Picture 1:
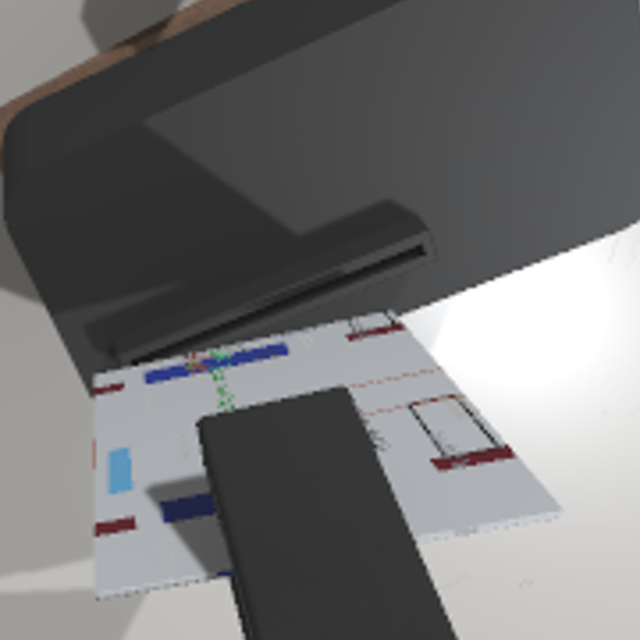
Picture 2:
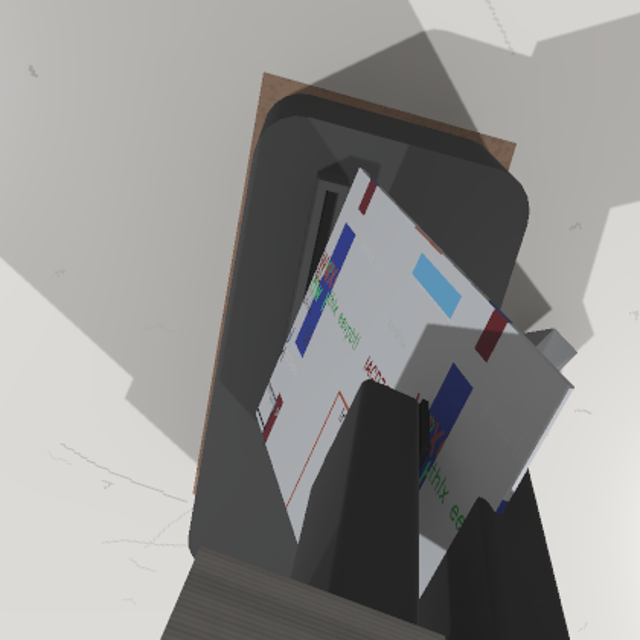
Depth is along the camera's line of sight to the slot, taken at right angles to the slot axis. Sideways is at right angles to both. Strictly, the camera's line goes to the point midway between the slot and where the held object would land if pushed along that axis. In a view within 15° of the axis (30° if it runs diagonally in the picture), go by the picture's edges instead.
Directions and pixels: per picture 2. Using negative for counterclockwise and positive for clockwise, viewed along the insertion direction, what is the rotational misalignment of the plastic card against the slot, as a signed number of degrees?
+11°

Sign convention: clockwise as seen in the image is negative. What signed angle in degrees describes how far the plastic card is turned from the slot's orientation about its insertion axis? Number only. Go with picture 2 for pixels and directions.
-11

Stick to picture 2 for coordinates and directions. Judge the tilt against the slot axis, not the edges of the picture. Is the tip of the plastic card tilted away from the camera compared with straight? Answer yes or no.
no

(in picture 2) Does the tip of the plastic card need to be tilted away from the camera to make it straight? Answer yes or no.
yes

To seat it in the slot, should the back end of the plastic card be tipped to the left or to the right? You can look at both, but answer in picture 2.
left

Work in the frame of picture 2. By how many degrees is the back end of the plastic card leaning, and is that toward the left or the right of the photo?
12°, toward the right.

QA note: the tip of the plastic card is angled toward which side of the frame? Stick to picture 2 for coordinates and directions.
Left

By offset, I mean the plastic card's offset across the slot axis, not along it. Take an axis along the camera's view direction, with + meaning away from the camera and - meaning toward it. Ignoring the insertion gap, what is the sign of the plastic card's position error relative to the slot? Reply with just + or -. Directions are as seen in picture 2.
-

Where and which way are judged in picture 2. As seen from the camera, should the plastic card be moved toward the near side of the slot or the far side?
far
